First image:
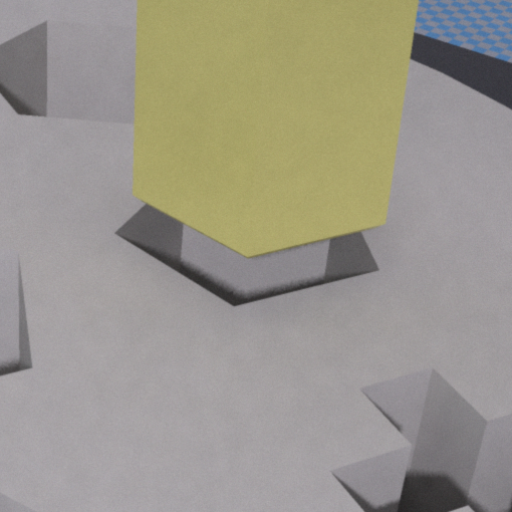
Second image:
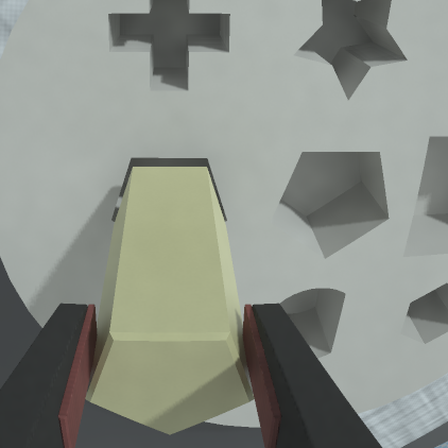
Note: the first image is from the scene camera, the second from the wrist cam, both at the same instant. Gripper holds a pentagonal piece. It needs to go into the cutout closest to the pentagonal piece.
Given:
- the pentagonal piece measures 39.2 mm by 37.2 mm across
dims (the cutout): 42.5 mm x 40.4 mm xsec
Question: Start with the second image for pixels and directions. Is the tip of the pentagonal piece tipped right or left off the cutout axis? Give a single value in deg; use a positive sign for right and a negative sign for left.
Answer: 0
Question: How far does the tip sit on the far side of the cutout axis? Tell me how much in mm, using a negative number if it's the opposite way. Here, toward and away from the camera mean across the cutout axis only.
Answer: -2.5
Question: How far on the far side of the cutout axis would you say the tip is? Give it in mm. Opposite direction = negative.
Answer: -2.5
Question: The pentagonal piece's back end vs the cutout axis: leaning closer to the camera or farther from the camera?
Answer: farther
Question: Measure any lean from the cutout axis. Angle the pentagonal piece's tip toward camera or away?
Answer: away
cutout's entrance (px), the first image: (250, 228)
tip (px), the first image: (261, 196)
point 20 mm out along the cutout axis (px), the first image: (263, 118)
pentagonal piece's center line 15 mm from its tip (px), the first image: (269, 109)
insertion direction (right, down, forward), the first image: [-0.07, 0.79, 0.61]
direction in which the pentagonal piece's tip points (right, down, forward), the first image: [-0.04, 0.81, 0.59]
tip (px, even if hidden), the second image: (169, 208)
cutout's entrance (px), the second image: (169, 204)
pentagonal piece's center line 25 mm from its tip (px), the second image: (169, 250)
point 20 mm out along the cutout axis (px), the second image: (168, 233)
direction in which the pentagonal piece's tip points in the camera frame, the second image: [0.00, -0.40, 0.92]
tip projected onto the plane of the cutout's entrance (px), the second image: (170, 198)
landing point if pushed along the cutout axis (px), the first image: (257, 237)
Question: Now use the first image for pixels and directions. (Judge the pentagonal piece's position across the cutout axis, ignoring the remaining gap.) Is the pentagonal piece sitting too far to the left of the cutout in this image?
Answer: No
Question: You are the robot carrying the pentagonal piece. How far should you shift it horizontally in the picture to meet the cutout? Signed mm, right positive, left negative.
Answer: -1.1 mm
